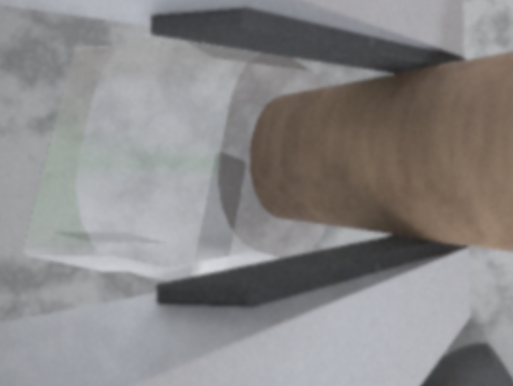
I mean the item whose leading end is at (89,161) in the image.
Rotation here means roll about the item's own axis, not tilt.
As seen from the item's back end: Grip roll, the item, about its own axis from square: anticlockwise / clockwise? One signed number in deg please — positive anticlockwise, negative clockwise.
-17
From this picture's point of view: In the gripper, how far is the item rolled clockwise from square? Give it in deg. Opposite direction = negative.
17
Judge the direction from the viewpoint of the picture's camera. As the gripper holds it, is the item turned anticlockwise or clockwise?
Clockwise
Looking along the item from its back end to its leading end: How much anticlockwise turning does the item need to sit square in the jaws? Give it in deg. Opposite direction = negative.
17
